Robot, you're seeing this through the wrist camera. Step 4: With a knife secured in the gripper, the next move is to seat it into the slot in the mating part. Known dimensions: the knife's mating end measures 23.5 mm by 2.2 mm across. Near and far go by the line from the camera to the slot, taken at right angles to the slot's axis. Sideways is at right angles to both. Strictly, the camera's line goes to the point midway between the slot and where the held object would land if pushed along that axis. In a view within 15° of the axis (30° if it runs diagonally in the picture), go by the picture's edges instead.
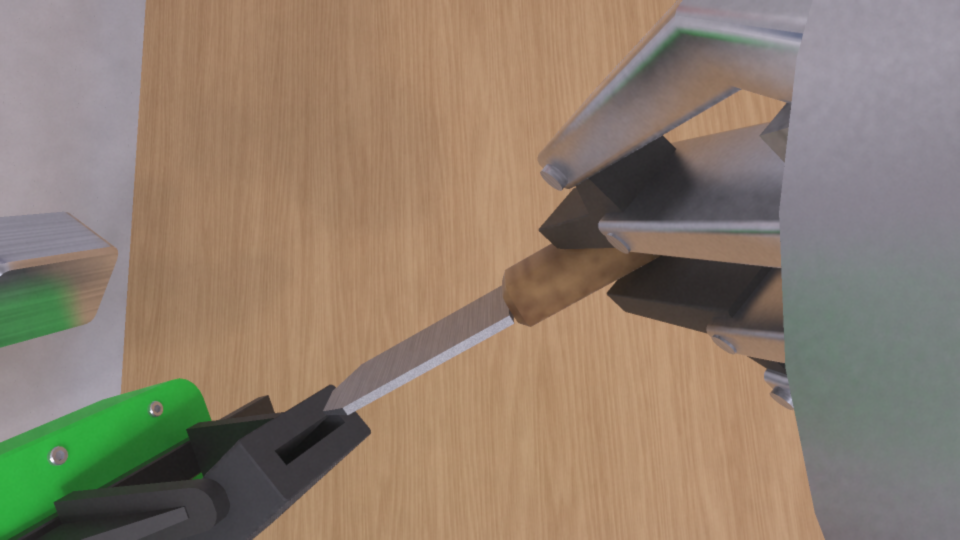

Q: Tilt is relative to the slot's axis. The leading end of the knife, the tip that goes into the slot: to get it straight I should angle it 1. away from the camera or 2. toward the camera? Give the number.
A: 1
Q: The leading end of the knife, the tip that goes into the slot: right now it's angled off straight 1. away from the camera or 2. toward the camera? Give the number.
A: 2
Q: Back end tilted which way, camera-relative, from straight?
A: Away from the camera.
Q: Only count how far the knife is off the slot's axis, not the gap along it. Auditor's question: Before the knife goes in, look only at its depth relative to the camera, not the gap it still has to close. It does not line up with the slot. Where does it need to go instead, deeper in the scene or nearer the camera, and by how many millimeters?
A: Nearer the camera, 2.6 mm
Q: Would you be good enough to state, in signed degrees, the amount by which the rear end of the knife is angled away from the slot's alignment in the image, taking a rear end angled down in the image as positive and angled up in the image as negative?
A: +14°
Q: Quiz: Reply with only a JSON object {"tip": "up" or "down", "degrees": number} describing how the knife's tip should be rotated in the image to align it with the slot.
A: {"tip": "down", "degrees": 14}
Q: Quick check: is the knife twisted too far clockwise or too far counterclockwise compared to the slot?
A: counterclockwise
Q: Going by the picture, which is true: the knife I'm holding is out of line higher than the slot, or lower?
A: higher
